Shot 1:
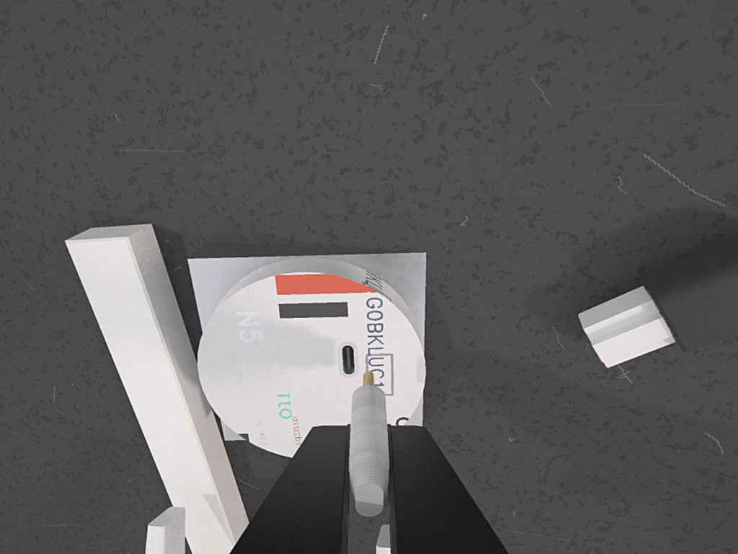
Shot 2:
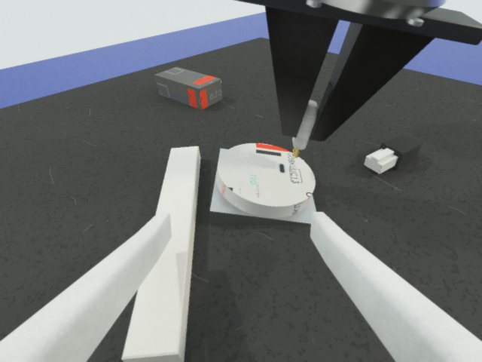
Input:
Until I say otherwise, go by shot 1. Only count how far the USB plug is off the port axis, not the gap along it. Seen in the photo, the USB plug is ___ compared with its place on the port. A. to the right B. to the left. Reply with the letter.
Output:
A

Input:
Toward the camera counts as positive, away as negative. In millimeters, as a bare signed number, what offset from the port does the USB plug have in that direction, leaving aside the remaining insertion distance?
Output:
0.8

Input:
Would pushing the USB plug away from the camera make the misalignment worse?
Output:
No

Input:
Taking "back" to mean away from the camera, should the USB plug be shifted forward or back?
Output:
back
